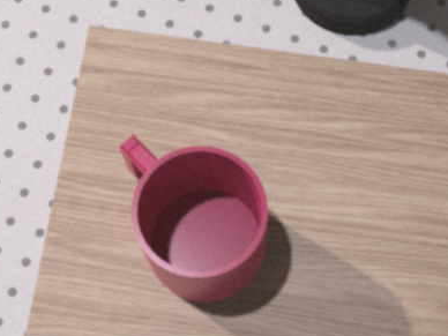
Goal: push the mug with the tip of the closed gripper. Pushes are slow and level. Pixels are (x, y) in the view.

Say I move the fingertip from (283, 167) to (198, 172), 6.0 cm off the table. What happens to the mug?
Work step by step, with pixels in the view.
In the view, it goes mostly left.
The center of mass is at (197, 224). Projected to the push's height, it's at (194, 212).
The push's line passes above the center of mass.
Pushing left, above the center of mass, turns it counterclockwise.
Answer: It slides, and turns counterclockwise by about 25° (seen from above).
